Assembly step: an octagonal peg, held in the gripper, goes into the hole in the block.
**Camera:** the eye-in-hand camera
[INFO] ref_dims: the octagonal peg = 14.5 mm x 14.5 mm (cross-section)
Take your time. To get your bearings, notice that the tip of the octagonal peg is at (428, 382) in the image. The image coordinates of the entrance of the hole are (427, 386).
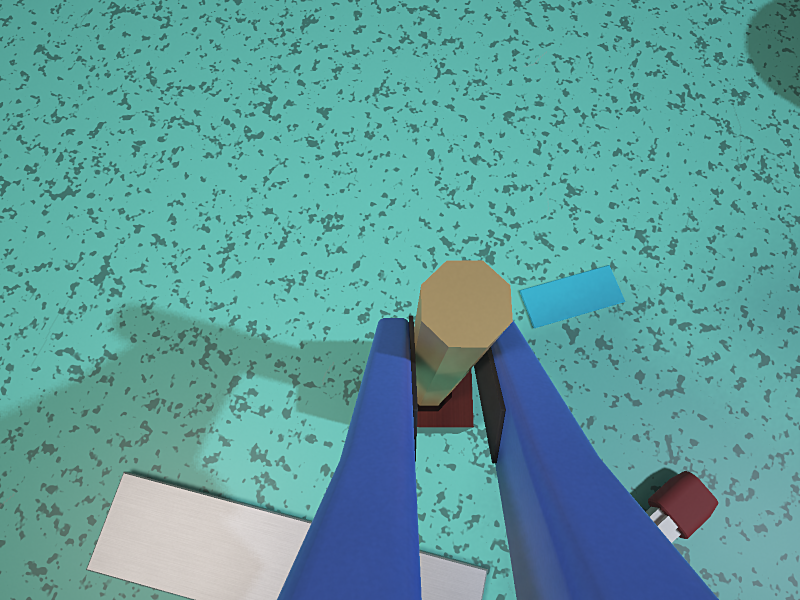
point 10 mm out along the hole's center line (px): (429, 382)
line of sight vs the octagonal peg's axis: 9°
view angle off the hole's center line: 9°
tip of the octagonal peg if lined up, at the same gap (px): (429, 382)
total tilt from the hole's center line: 0°
